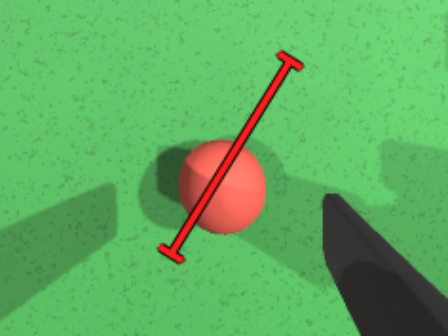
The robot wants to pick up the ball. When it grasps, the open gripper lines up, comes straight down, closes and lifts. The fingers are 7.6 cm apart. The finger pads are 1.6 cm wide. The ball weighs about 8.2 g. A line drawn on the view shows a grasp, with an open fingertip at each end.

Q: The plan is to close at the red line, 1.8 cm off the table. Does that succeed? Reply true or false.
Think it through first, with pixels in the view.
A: Open fingertips: (171, 254) and (290, 60)
Way in: clear.
The fingers overlap it by 1.2 cm from their tips.
Width at the pads: 2.8 cm
Once gripped, the pads press on it about 10° from head-on.
Weight: about 8.2 g
Center of mass: (221, 185), 0.3 cm horizontally from the middle of where it's gripped
The pads can hold that.
Answer: true
